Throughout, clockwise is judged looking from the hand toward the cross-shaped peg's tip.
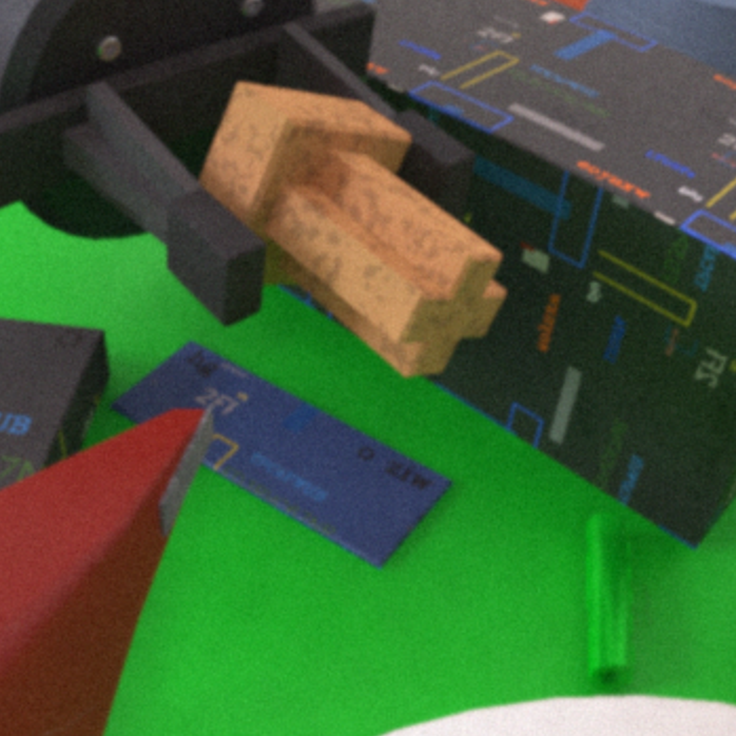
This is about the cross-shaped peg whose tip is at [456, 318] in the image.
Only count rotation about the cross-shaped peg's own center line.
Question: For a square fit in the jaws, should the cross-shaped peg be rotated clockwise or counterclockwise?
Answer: Clockwise
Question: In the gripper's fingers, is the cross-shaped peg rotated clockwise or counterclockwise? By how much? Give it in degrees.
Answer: Counterclockwise, 24 degrees
